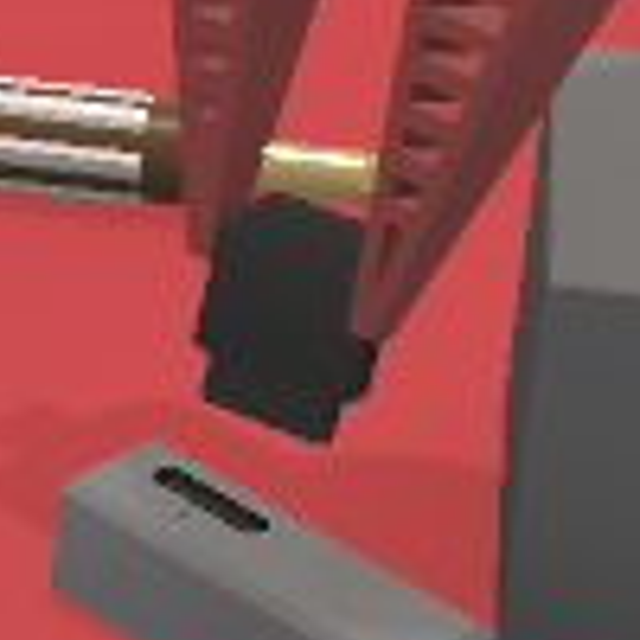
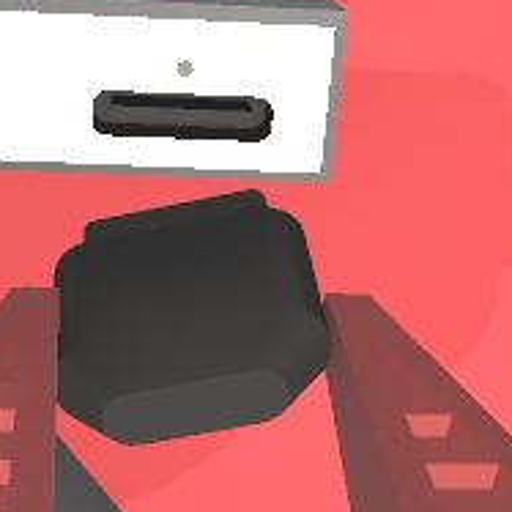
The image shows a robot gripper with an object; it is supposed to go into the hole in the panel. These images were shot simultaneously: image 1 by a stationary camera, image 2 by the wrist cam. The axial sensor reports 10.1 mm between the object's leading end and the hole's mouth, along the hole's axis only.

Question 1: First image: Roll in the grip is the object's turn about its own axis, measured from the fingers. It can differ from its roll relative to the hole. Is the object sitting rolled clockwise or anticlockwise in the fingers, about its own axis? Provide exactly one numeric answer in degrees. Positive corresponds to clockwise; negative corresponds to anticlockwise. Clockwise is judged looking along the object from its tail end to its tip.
-15

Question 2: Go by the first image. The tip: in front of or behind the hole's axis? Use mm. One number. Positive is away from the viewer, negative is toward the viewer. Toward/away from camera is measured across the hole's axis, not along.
7

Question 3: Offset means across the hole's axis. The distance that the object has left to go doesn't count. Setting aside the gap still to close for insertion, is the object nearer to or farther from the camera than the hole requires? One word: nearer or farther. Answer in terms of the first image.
farther

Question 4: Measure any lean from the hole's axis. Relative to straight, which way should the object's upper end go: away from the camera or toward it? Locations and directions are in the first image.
Its upper end should go toward the camera.

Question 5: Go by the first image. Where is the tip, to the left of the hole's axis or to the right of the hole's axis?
right

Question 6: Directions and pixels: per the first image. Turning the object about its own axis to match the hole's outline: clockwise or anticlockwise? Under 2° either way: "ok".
clockwise

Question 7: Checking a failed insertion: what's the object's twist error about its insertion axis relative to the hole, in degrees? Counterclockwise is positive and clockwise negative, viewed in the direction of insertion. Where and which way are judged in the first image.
15°

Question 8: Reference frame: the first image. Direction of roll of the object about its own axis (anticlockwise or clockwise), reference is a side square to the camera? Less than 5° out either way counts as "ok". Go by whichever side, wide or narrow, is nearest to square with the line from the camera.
clockwise
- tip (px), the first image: (265, 419)
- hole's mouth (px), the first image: (210, 500)
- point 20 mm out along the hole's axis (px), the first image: (220, 383)
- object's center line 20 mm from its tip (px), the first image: (298, 292)
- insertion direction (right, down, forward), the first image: [-0.08, 0.85, 0.52]
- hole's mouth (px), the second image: (182, 116)
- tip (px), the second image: (175, 221)
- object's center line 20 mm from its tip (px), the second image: (186, 328)
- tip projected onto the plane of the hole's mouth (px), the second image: (172, 198)
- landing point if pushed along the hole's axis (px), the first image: (260, 477)

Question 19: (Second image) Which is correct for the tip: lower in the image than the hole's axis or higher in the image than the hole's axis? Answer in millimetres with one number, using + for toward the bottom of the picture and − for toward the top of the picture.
10

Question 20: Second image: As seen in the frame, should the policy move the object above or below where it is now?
Above
